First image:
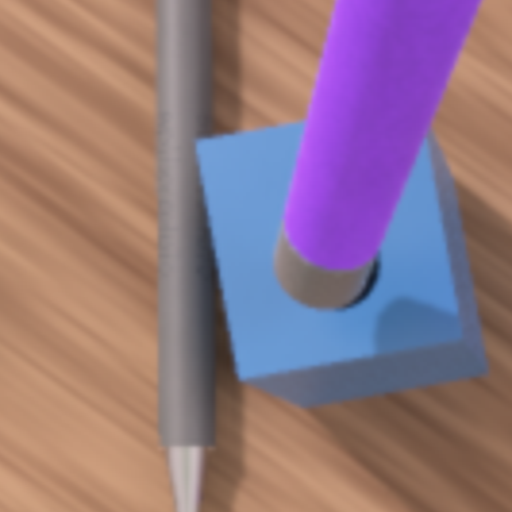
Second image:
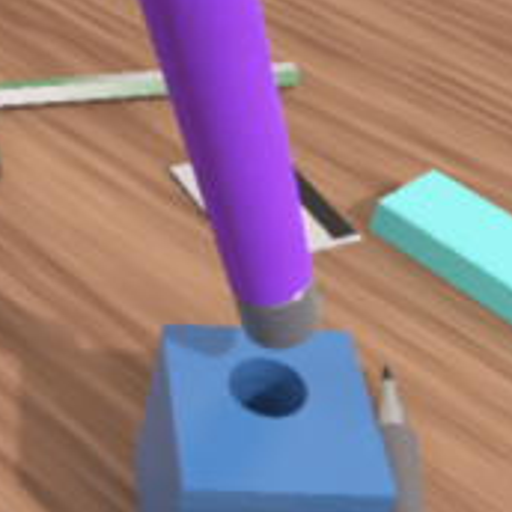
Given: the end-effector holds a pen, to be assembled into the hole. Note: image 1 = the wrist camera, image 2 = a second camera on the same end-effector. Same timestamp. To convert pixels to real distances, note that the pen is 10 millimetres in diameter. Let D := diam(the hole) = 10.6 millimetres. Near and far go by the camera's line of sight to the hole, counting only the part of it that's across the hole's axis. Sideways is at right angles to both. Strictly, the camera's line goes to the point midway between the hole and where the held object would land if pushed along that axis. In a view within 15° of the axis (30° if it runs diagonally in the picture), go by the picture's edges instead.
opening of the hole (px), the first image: (334, 265)
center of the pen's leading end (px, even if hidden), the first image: (319, 270)
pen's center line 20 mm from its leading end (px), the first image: (348, 181)
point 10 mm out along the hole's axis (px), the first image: (314, 244)
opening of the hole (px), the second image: (267, 386)
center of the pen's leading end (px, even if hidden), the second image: (281, 320)
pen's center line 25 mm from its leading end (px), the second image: (249, 197)
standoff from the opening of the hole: 9.7 mm
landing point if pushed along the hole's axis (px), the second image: (265, 371)
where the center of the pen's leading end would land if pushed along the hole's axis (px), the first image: (338, 288)
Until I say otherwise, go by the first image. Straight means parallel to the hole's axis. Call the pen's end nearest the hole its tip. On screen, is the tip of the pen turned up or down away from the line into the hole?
down
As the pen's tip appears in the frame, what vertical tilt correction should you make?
Tip tilted up
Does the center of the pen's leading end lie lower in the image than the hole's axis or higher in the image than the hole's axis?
lower
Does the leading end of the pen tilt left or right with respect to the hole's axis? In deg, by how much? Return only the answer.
20° left
